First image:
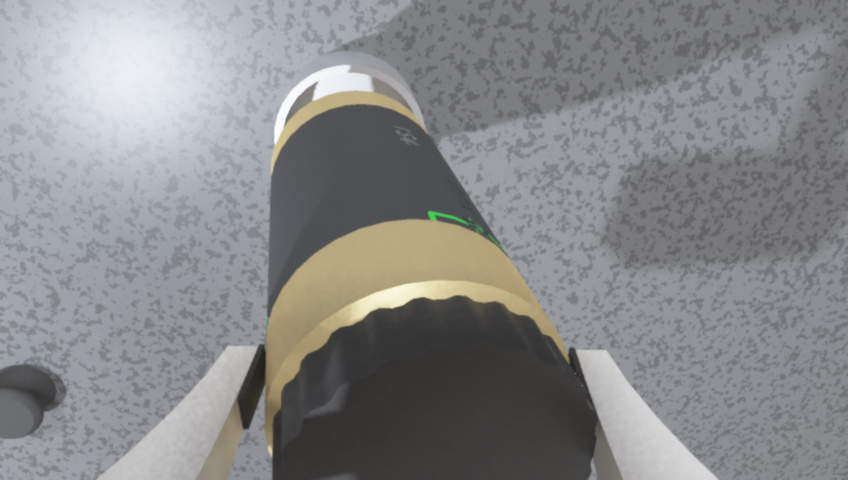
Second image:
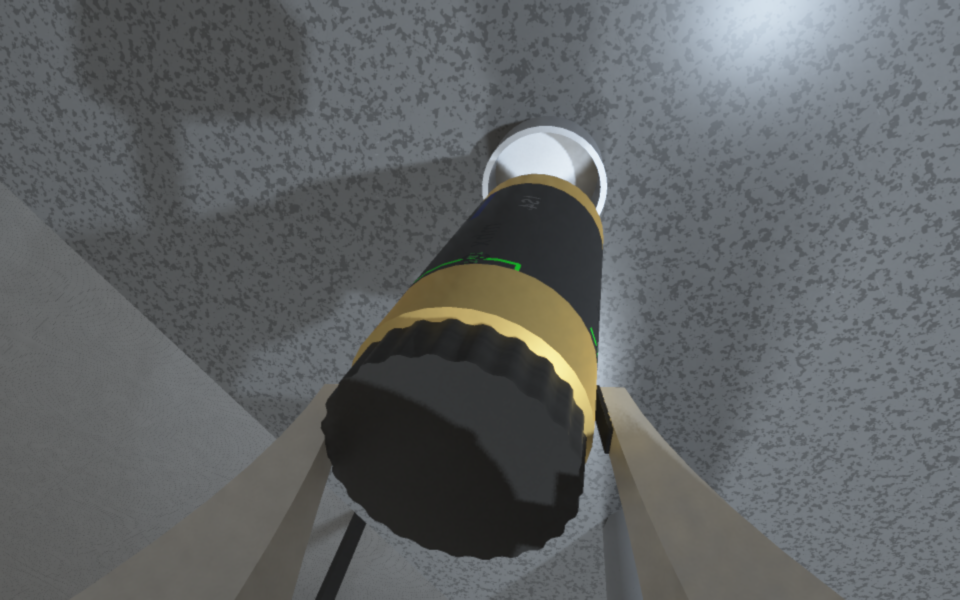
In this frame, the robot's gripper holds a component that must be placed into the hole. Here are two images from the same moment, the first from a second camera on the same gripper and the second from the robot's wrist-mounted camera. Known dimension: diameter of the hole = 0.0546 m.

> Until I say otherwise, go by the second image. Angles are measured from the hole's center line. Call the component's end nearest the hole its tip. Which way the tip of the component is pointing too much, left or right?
It points too much to the right.

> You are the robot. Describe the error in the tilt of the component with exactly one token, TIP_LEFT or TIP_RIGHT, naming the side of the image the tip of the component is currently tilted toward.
TIP_RIGHT
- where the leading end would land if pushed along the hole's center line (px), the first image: (350, 127)

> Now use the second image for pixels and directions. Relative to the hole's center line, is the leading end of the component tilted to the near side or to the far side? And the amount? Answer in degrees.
1 degree to the far side

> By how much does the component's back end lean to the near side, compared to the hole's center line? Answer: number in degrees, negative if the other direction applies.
1
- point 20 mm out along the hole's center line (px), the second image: (540, 203)
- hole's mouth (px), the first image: (351, 141)
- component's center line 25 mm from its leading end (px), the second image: (527, 260)
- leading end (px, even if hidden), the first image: (354, 169)
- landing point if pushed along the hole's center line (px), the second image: (542, 202)

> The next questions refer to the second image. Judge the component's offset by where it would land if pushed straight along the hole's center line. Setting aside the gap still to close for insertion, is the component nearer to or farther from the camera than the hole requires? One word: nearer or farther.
farther

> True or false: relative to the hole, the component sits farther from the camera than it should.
True
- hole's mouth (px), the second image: (543, 190)
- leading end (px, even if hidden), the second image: (536, 237)
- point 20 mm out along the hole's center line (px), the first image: (353, 158)
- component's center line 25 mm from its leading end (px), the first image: (363, 200)

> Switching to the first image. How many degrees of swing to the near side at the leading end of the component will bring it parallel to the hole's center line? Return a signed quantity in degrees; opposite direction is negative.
-2

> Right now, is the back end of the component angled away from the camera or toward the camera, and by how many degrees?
Away from the camera, 2 degrees
